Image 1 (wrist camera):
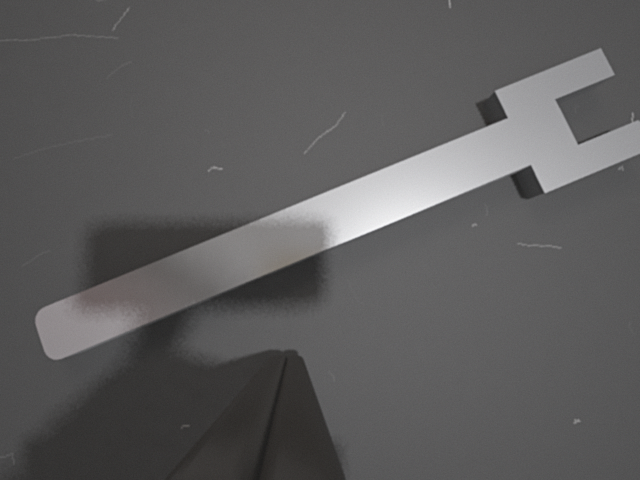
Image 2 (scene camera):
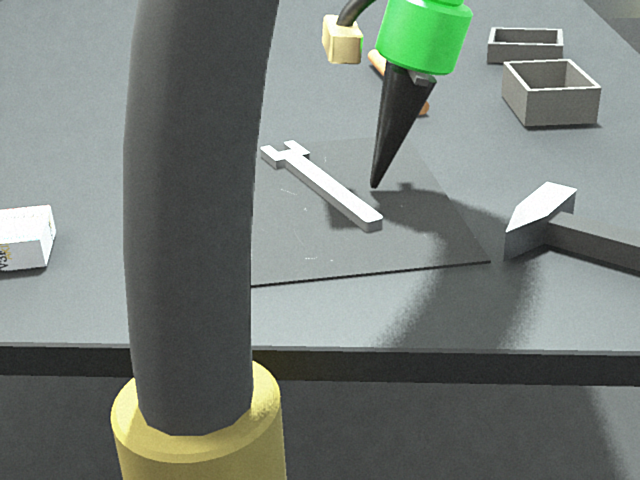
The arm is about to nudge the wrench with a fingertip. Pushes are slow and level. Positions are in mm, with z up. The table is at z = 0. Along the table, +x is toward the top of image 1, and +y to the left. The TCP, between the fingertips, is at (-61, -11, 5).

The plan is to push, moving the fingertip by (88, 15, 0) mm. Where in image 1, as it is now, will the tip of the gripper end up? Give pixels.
(241, 83)

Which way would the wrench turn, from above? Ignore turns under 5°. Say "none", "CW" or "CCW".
CW

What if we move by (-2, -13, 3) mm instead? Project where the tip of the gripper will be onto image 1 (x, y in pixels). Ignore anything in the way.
(330, 371)
